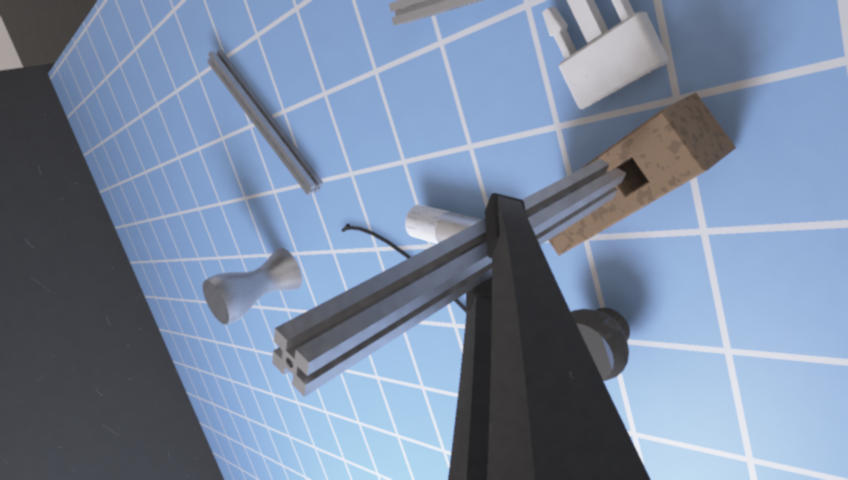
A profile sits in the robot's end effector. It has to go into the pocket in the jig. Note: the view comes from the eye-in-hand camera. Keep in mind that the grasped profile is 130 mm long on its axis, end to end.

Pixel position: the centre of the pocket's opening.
(628, 176)

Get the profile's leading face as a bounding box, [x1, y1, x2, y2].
[588, 158, 626, 197]

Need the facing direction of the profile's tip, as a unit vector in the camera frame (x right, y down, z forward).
[0.66, -0.33, 0.67]

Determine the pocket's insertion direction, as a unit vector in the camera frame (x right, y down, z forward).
[0.68, -0.36, 0.64]

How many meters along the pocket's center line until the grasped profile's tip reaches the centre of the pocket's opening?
0.0108 m

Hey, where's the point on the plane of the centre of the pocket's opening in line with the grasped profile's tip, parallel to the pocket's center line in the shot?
(621, 169)

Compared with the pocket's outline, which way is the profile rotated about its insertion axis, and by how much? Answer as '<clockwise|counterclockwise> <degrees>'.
counterclockwise 28

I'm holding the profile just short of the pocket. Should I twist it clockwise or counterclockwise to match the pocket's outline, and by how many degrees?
Clockwise, 28 degrees.

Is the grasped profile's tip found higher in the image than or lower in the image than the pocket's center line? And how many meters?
Higher, 0.0019 m

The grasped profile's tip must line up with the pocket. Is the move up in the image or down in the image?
Down

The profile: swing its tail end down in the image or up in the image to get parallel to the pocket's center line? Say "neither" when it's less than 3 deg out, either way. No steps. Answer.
neither

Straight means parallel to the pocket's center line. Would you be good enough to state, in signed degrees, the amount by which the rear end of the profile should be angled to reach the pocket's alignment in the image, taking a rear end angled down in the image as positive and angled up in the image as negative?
+2°

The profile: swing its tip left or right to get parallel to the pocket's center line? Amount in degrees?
Right, 1 deg
